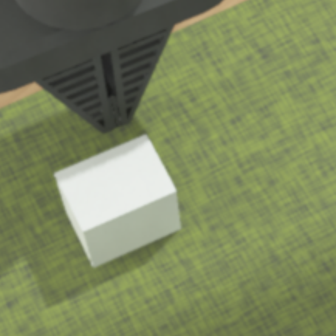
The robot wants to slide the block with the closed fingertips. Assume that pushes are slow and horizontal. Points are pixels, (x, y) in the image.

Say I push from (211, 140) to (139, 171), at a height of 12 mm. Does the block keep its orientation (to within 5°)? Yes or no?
No
